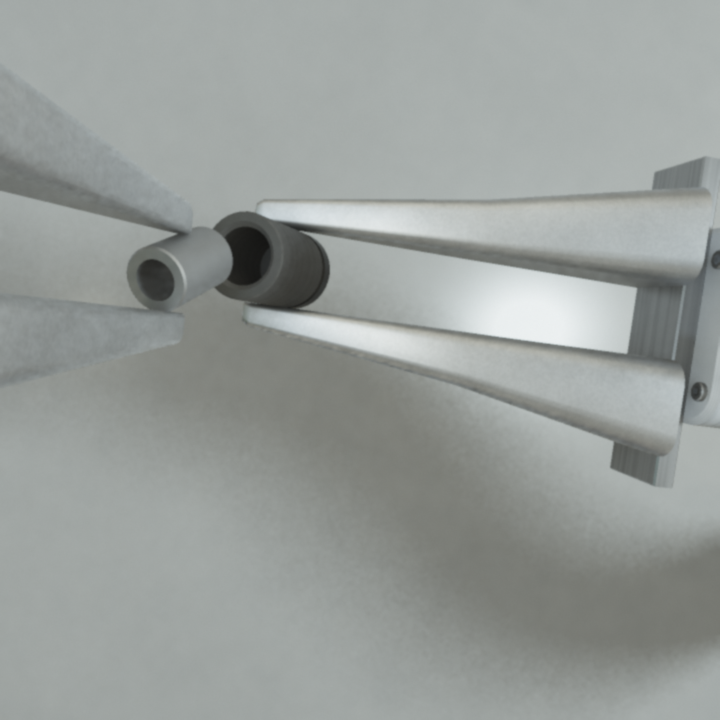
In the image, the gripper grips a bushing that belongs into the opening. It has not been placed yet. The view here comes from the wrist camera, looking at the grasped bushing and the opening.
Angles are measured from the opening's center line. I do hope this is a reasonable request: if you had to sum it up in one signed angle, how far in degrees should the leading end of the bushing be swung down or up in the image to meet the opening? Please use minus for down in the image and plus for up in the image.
-20°

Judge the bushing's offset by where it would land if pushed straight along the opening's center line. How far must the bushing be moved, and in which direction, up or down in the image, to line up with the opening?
2 mm up

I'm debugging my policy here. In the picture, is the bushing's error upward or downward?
Downward

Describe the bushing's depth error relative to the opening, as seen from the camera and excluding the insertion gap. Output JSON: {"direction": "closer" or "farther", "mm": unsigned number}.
{"direction": "farther", "mm": 1}

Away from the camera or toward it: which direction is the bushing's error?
Away from the camera.

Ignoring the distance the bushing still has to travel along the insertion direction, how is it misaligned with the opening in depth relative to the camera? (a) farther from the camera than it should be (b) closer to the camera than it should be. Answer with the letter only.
a
